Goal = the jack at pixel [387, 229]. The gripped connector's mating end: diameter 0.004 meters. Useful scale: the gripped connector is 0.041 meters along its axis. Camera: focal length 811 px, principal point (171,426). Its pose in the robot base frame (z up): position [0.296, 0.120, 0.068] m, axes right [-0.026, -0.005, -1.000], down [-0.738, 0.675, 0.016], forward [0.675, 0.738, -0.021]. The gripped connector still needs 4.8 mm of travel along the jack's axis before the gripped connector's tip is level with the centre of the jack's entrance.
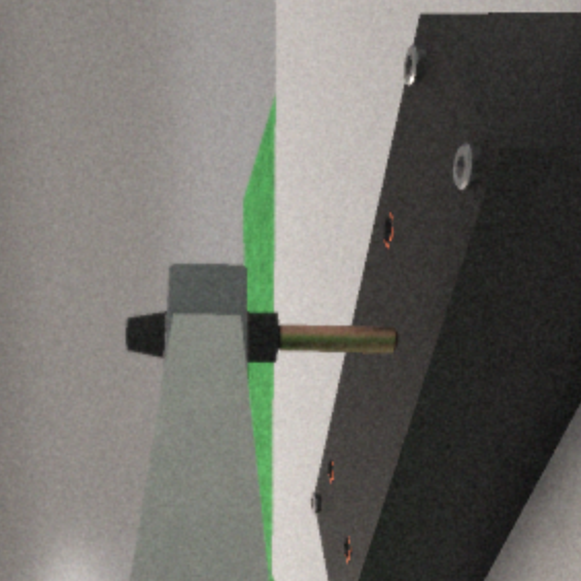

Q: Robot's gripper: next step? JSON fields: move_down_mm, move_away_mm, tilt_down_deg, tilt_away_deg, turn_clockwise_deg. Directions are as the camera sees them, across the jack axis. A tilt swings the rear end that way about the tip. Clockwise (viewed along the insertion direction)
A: {"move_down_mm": -17.7, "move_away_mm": 23.3, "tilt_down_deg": 2, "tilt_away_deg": -4, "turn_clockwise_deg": 0}

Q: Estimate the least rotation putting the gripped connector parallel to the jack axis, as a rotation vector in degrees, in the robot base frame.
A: [1, -4, 0]

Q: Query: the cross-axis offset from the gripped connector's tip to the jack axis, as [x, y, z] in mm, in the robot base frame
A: [29.3, 0.2, 0.0]

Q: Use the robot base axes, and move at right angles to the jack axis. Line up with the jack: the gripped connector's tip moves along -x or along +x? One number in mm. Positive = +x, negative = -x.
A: 29.3

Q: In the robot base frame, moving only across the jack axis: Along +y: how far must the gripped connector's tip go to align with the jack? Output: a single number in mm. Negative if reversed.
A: 0.2
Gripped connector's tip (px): (396,340)
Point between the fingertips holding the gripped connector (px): (207,310)
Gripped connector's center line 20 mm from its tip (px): (263,337)
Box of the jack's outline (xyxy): [384, 216, 391, 242]
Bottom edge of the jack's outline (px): (387,242)
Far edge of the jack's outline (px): (384,230)
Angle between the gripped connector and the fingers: 90°
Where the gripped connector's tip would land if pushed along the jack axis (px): (427,339)
